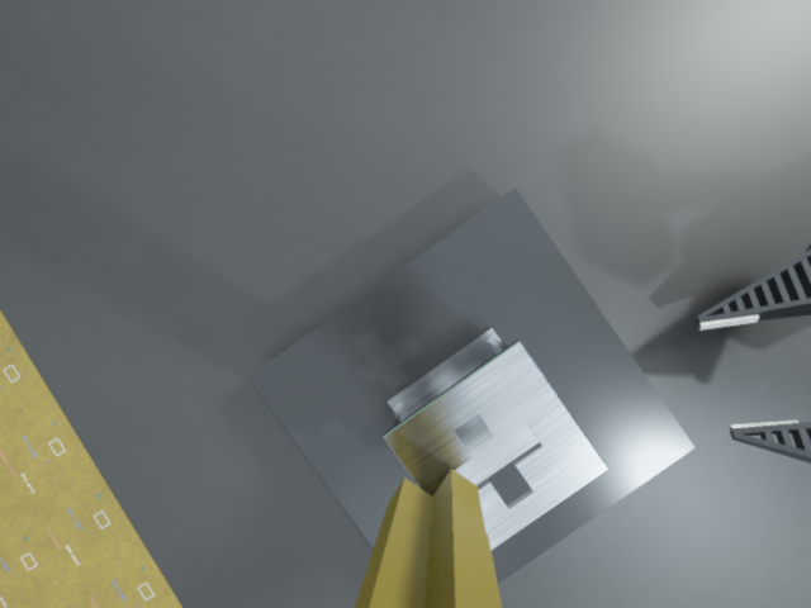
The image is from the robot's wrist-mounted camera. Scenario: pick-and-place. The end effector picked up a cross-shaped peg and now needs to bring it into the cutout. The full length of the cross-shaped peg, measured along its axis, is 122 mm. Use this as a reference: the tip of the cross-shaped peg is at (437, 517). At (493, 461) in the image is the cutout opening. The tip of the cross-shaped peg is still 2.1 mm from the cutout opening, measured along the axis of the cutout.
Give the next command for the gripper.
Swing the cross-shaped peg's back end 4 degrees to the right and 6 degrees further from the camera, pivoting on its leading end. Turn it 22 degrees clockwise, as seen from its back end. Shift the cross-shaped peg 24.2 mm to the right and 11.7 mm nearer to the camera. Then push it straight in.
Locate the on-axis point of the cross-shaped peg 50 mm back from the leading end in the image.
(433, 603)
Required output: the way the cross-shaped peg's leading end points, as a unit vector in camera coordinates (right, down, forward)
[0.09, 0.04, 1.00]
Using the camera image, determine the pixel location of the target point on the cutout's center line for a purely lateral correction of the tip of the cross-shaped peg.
(495, 464)
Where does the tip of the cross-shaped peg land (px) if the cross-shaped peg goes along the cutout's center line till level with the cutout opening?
(437, 514)
